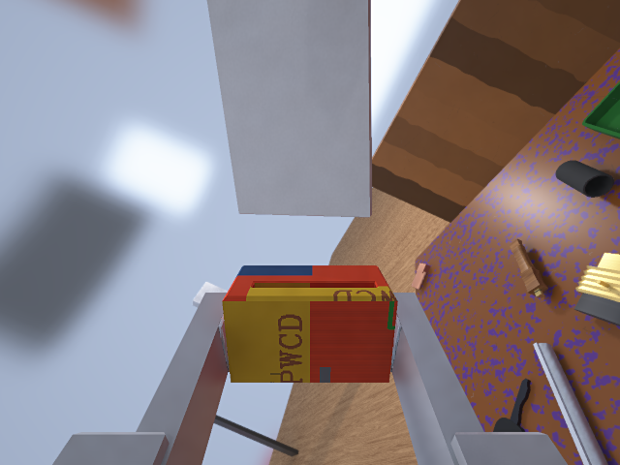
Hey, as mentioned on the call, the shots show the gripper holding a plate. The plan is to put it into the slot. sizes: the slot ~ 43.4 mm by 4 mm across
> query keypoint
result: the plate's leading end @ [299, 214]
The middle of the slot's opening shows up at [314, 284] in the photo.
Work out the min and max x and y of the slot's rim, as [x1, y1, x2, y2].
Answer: [252, 281, 377, 286]
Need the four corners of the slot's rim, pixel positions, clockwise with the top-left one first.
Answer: [254, 281], [374, 281], [377, 286], [252, 286]
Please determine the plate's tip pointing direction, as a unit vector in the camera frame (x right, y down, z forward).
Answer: [0.07, 0.95, 0.29]
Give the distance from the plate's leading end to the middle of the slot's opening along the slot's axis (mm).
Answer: 27 mm
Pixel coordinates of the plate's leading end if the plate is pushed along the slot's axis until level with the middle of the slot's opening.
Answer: [300, 294]
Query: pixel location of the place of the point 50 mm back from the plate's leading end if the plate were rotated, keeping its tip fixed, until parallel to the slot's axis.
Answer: [297, 17]
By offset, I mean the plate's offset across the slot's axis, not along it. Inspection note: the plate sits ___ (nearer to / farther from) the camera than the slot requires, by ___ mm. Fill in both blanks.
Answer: Nearer to, 7 mm
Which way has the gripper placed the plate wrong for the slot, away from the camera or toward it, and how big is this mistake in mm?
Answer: Toward the camera, 7 mm.
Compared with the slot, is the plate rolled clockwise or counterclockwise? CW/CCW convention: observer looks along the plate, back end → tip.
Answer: clockwise
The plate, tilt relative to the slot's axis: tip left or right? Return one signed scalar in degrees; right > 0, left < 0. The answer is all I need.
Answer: 4
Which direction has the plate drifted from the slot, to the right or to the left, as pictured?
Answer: It has drifted to the left.
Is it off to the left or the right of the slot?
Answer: left
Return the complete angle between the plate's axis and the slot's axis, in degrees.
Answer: 4°
